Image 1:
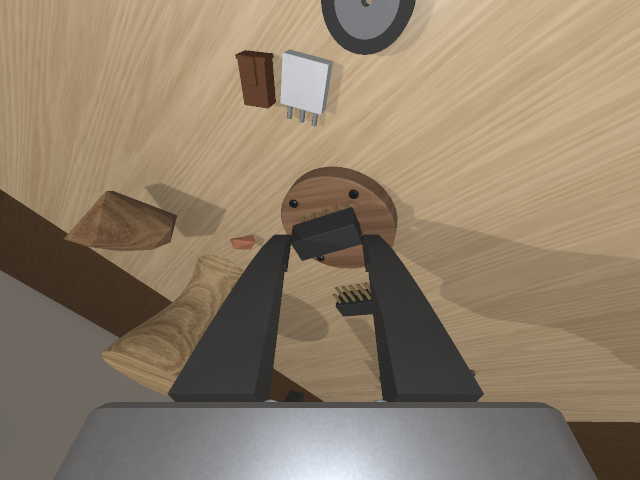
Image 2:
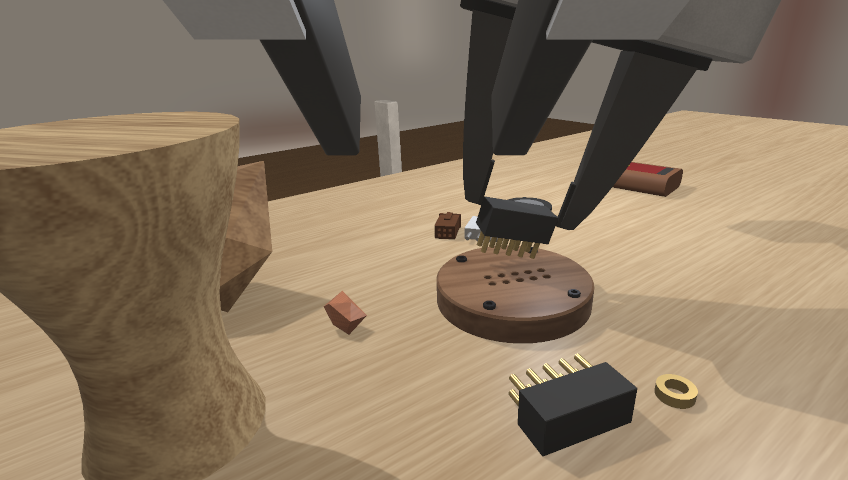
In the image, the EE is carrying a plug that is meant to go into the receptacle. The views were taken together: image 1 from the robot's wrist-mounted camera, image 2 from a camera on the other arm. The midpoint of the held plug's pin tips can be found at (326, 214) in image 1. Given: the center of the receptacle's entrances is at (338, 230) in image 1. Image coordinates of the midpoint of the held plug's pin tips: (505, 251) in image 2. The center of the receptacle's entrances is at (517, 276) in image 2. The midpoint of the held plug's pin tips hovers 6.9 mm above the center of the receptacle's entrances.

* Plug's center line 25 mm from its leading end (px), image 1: (326, 239)
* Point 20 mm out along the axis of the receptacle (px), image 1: (331, 248)
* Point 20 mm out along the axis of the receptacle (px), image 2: (518, 244)
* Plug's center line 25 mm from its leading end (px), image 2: (518, 213)
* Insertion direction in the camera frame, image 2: [0.04, 0.92, 0.40]
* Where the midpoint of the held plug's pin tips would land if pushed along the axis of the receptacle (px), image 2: (505, 261)
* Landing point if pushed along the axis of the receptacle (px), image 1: (329, 208)
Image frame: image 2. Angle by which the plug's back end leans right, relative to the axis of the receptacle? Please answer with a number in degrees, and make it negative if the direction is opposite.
16
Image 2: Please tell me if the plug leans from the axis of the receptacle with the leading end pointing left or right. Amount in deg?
Left, 16°
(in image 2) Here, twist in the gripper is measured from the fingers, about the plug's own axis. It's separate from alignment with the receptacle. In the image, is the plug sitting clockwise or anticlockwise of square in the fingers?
anticlockwise
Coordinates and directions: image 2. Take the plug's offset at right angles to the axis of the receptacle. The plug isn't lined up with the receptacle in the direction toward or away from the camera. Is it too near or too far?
Too far
